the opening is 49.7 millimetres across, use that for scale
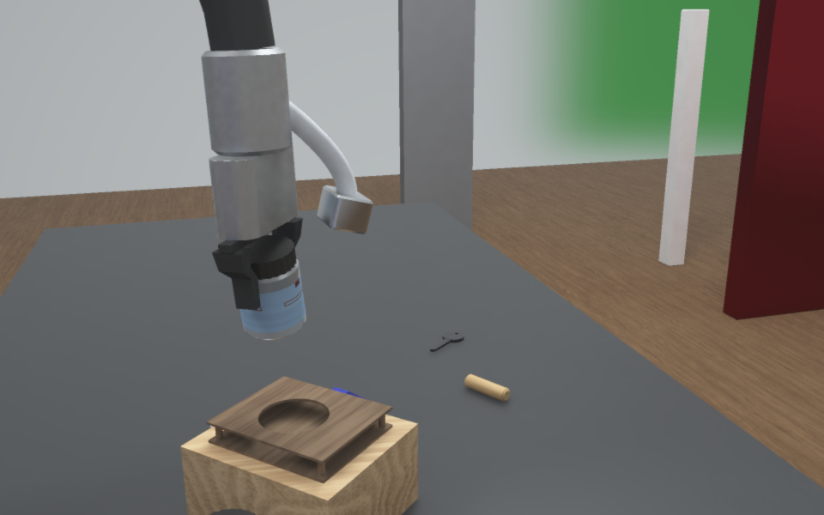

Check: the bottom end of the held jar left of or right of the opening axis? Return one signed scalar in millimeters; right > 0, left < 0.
-9.1
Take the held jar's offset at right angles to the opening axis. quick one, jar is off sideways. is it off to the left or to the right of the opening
to the left
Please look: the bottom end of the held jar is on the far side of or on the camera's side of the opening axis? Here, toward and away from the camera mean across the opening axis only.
Far side
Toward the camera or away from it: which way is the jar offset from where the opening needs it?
Away
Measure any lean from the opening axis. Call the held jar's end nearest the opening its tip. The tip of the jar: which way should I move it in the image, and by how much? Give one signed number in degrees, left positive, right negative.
5°
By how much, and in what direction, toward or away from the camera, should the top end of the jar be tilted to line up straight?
10° away from the camera
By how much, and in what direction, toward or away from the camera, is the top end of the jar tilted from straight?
10° toward the camera
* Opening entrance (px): (294,415)
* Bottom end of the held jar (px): (275,324)
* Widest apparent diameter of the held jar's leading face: 57 px
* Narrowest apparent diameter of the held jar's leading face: 30 px
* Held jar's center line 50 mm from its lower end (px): (265,260)
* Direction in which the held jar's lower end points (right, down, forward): [0.05, 0.88, 0.47]
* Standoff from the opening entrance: 63.5 mm
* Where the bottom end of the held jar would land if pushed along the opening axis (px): (280,406)
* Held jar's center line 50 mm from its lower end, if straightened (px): (270,254)
